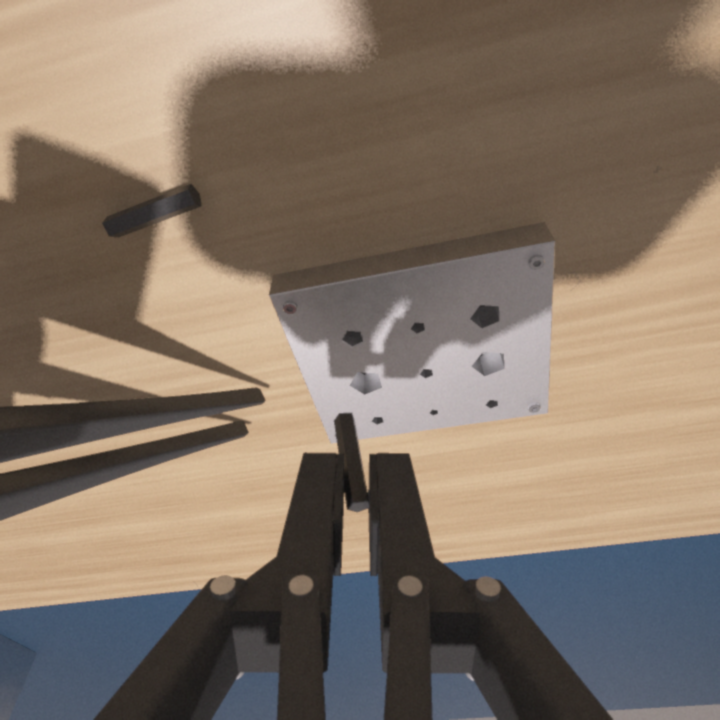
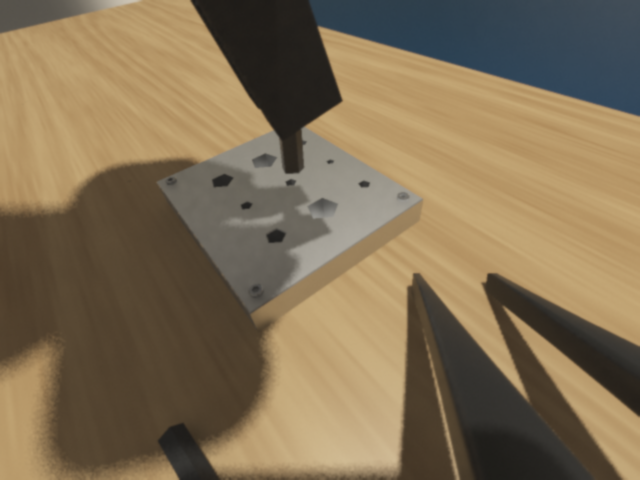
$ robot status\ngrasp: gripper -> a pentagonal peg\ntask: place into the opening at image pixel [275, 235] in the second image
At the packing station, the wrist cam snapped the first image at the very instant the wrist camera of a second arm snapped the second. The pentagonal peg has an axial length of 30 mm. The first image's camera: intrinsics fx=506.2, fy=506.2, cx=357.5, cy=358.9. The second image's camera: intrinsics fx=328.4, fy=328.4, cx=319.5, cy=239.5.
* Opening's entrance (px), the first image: (352, 338)
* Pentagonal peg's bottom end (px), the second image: (293, 169)

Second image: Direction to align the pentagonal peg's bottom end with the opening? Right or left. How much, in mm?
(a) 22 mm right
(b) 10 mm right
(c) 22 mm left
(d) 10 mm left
d

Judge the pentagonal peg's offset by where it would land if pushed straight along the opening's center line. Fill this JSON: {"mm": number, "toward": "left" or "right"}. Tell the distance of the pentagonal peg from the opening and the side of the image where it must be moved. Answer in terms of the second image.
{"mm": 10, "toward": "left"}
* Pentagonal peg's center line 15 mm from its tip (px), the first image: (351, 459)

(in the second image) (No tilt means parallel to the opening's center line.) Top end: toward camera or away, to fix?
toward

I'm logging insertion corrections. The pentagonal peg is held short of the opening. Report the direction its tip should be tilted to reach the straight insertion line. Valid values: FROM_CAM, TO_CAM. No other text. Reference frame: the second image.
FROM_CAM
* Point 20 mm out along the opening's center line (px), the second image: (264, 192)

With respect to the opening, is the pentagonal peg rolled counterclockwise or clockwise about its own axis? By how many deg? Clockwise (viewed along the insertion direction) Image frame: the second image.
2° clockwise
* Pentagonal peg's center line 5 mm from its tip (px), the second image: (291, 154)
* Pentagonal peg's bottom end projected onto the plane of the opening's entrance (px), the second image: (303, 230)
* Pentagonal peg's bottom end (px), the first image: (344, 417)

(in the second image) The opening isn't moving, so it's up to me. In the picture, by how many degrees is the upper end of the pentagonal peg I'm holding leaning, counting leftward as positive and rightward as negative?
-5°

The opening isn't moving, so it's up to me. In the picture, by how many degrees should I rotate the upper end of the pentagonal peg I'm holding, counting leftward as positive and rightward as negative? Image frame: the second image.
5°
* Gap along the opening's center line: 26 mm
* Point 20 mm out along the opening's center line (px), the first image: (352, 380)
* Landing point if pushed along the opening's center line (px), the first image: (346, 360)

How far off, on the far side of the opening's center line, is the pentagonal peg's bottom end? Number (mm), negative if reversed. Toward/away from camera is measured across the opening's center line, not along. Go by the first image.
10

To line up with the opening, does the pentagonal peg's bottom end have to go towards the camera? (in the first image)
Yes

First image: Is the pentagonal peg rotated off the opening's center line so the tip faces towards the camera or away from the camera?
Towards

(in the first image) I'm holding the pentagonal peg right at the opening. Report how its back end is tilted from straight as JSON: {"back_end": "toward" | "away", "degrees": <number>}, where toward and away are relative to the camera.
{"back_end": "away", "degrees": 7}
